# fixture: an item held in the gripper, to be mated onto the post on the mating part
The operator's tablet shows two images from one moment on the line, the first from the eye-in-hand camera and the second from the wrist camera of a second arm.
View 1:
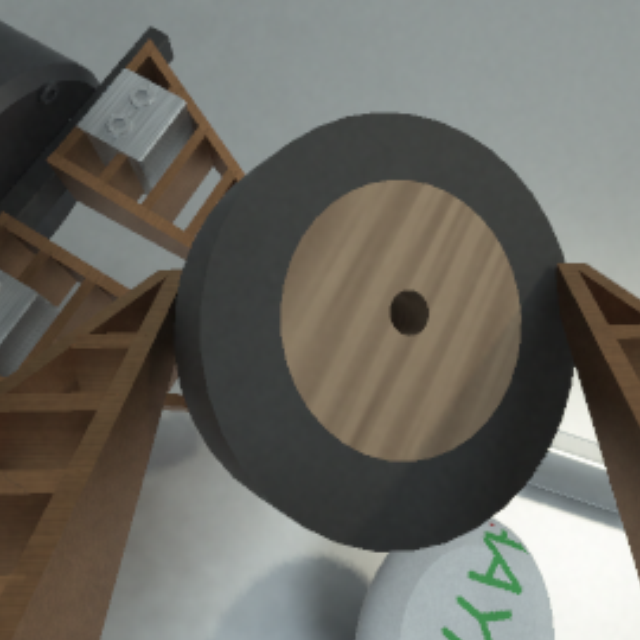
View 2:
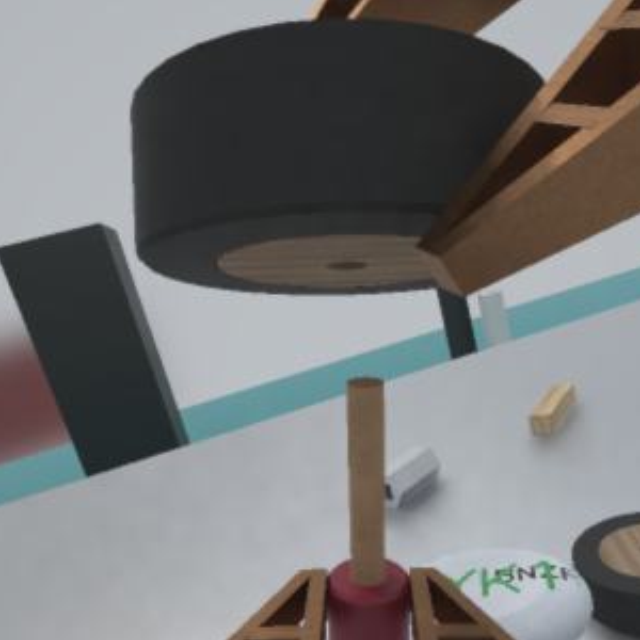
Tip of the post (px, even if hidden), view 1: [332, 342]
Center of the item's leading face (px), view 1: [355, 316]
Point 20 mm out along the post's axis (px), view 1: [346, 322]
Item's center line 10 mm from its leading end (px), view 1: [384, 314]
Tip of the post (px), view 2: [365, 382]
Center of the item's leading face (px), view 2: [346, 265]
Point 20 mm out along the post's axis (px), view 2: [363, 235]
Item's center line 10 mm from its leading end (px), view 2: [344, 190]
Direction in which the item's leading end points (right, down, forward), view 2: [0.03, 1.00, 0.02]
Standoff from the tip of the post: 16.0 mm
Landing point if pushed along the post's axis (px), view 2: [349, 381]
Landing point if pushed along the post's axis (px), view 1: [342, 332]
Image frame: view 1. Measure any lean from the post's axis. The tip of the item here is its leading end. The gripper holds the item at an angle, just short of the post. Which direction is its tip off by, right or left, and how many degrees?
Left, 16 degrees
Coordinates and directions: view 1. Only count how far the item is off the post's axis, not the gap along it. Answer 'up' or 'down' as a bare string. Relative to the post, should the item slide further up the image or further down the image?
down
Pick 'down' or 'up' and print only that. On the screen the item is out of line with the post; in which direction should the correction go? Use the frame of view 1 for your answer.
down
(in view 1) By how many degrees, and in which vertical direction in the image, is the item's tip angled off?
8° up
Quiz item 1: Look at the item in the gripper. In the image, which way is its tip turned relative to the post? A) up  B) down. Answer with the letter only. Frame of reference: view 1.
A
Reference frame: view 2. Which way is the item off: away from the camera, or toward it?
away
